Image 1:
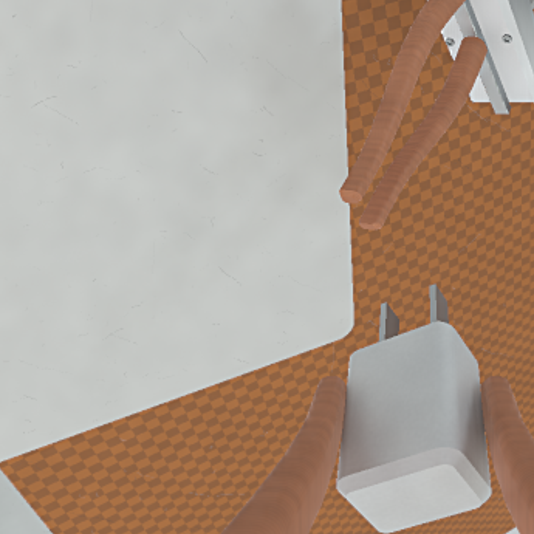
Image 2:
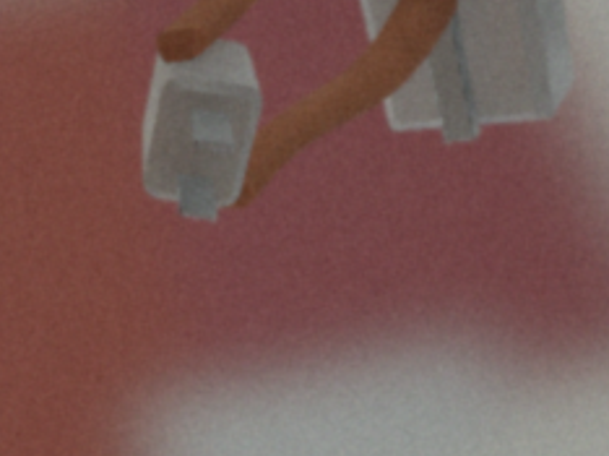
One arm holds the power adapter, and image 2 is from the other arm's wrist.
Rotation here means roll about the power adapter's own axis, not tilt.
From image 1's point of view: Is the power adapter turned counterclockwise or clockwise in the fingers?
Counterclockwise
